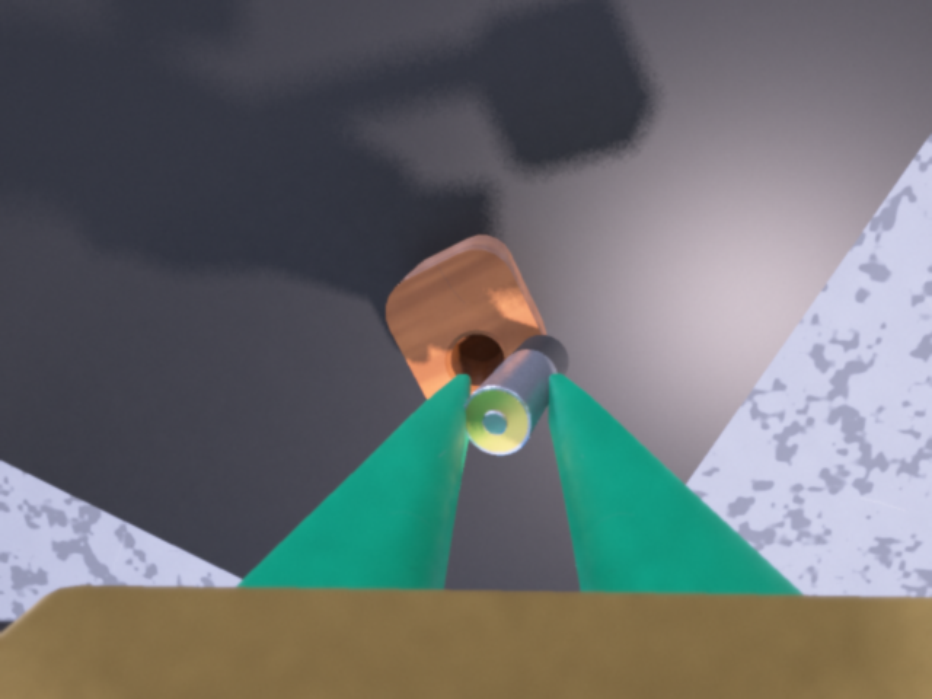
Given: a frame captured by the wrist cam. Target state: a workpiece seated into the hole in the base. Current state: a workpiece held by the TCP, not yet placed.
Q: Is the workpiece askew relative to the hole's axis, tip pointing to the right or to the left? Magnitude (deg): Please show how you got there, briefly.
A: Tip at x=542, y=360
50 mm back along its center line: x=495, y=421
If it were straight, that would be at x=555, y=429
The difference has a component of 59.8 px to the left
At about 5.13 px/mm, that's 59.8 / 5.13 = 11.7 mm
Its tail end leans asin(11.7 / 50) = 14° that way, so its tip points to the right
So: right, 14 degrees
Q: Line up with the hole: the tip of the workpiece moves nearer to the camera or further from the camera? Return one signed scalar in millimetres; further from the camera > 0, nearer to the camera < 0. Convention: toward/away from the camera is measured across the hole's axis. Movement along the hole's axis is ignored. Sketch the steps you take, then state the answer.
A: Tip at x=542, y=360, hole at x=477, y=361
Gap along the axis ≈ 3.5 mm
Pushed straight in, it lands at x=541, y=356
Its miss has a component of 4.0 px nearer to the camera
Scale that way ≈ 3.51 px/mm
Offset = 4.0 / 3.51 = 1.1 mm
So: 1.1
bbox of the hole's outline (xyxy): [450, 335, 504, 387]
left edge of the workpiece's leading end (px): x=516, y=359
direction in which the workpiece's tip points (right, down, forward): [0.29, -0.23, 0.93]
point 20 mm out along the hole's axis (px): x=473, y=383
